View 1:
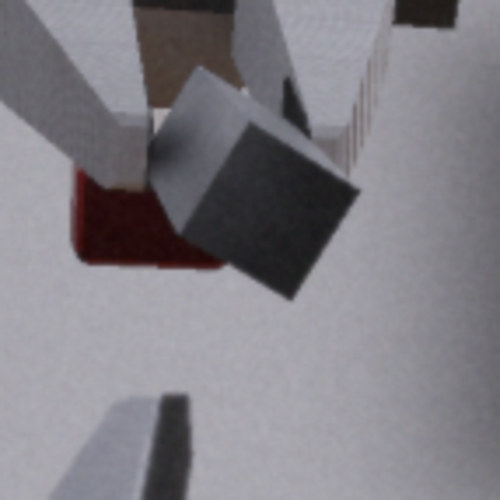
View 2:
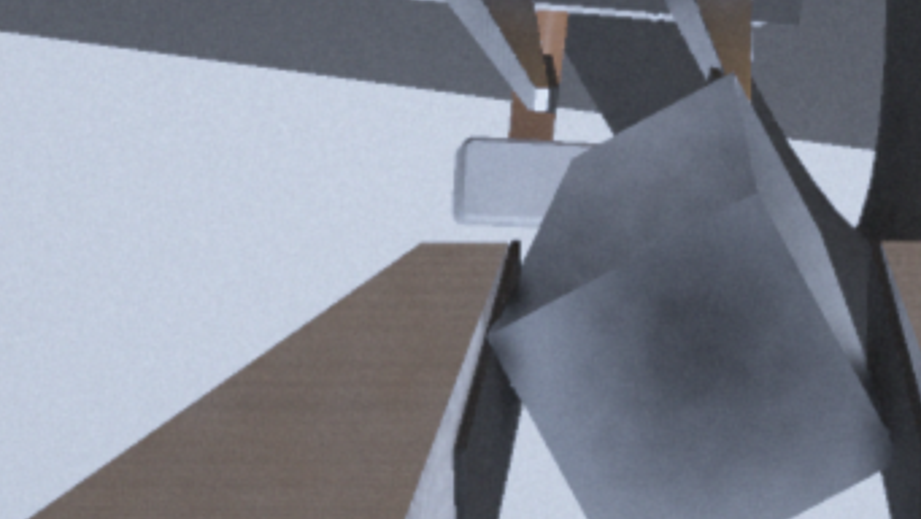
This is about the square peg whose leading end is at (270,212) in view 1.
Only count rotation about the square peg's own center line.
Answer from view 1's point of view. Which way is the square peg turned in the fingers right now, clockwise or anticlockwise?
clockwise

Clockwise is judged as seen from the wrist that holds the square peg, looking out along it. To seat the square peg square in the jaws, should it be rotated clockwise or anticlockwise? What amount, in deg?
clockwise, 28 deg

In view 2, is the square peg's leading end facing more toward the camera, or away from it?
away
